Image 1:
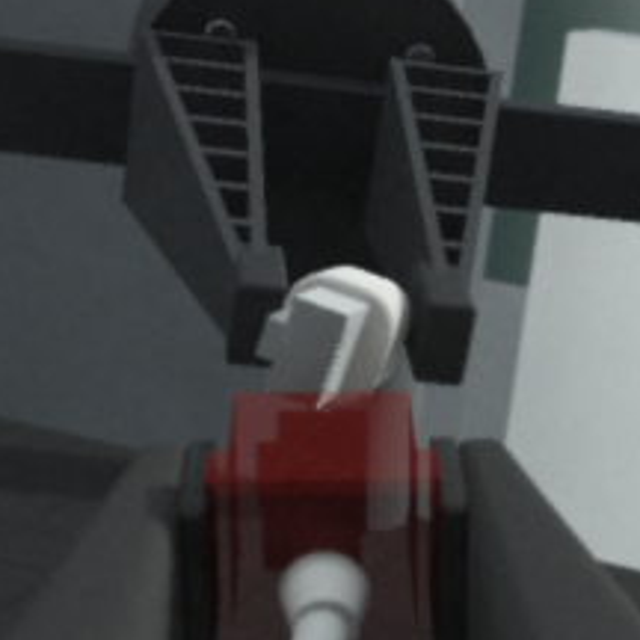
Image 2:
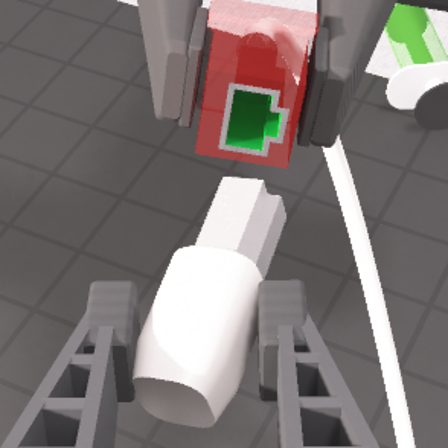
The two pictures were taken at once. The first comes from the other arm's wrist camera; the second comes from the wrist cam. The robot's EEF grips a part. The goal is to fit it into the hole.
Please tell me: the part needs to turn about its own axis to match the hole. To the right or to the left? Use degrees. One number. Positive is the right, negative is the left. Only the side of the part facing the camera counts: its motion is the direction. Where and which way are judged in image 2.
+19

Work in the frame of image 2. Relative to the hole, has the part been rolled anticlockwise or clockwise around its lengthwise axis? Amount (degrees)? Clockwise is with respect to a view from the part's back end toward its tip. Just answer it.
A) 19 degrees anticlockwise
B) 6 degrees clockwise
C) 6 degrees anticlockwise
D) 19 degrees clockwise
A

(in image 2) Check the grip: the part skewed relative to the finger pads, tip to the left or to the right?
right

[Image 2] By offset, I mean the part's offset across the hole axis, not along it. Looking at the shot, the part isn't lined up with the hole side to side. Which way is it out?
Right

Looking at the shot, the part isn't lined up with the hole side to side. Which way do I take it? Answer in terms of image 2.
Left

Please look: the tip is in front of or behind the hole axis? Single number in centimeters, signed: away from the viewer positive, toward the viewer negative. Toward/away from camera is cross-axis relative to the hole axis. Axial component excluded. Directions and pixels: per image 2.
-0.26

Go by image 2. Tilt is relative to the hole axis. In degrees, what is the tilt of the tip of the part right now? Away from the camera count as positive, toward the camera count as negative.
-15°

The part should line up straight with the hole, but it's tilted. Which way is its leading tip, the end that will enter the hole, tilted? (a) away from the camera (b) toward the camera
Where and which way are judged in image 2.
b
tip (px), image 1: (305, 352)
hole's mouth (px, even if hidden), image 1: (322, 473)
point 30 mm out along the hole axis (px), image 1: (321, 363)
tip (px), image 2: (251, 202)
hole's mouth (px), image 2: (248, 120)
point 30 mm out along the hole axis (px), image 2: (236, 227)
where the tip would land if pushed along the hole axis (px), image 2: (261, 109)
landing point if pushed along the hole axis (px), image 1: (304, 449)

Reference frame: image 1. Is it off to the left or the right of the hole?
left

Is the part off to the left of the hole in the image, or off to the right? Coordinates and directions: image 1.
It's off to the left.
